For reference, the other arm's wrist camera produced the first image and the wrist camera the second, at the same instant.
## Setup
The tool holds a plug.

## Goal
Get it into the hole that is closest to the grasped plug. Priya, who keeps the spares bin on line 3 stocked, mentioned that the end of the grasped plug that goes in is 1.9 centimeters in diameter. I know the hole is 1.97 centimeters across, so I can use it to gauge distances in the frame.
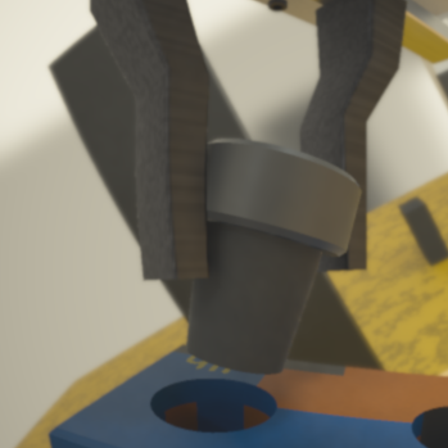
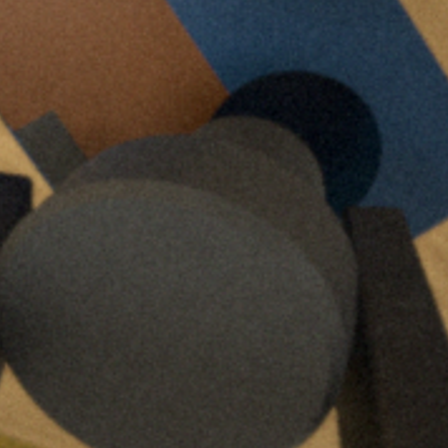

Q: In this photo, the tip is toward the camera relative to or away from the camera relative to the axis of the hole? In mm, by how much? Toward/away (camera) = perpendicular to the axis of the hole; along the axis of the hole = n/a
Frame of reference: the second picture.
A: away, 0.6 mm

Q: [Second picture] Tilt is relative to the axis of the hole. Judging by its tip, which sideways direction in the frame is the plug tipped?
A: Right

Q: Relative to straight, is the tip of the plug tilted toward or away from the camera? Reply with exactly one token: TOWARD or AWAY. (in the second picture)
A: AWAY

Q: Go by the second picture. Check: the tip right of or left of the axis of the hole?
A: left

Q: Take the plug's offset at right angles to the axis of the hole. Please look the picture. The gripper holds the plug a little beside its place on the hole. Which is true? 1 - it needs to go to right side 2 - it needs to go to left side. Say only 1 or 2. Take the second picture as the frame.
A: 1
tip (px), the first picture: (234, 358)
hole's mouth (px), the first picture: (213, 402)
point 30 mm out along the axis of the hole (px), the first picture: (219, 201)
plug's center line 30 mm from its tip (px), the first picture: (280, 173)
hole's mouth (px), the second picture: (291, 155)
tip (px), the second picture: (245, 188)
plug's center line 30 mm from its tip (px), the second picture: (159, 342)
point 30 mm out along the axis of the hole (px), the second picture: (319, 299)
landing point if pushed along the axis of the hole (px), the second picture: (244, 166)
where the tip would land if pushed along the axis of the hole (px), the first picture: (234, 392)
